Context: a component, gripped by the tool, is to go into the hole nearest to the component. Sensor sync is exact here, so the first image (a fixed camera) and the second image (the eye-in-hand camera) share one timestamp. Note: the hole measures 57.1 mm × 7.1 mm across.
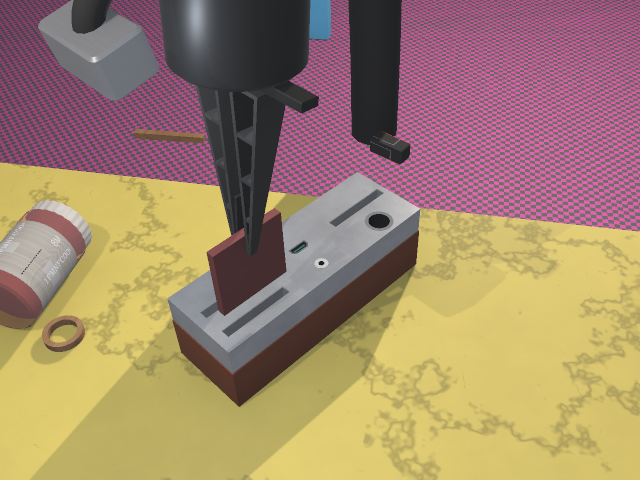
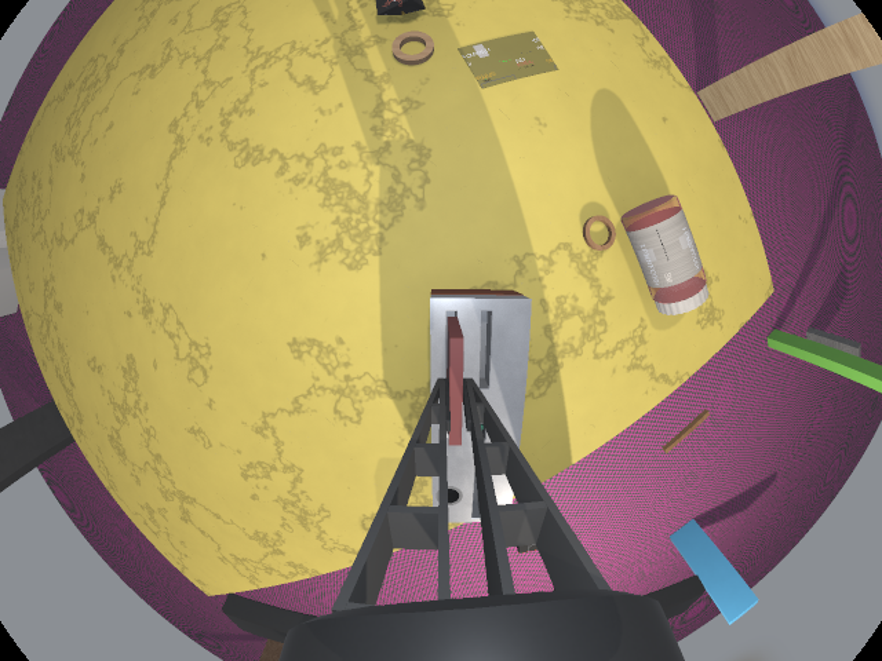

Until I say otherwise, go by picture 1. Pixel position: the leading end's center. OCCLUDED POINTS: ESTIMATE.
(253, 291)

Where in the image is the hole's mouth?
(256, 310)

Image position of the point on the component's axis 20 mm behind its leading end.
(250, 271)

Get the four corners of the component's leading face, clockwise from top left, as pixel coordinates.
(218, 311), (280, 267), (286, 271), (224, 316)

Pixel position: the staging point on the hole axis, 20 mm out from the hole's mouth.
(253, 292)

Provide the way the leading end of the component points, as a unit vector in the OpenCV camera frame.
[0.03, 0.72, 0.69]

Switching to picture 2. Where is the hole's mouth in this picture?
(451, 351)

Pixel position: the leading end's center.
(451, 360)

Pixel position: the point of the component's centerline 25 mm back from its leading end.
(453, 373)

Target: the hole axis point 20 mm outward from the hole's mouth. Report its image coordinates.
(452, 360)

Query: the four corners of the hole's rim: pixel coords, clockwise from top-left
(446, 311), (456, 311), (455, 389), (445, 389)

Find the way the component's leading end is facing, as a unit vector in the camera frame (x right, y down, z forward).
[0.00, -0.21, 0.98]

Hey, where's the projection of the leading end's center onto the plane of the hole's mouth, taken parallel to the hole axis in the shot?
(450, 351)

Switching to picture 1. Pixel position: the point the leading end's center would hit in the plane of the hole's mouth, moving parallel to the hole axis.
(256, 311)
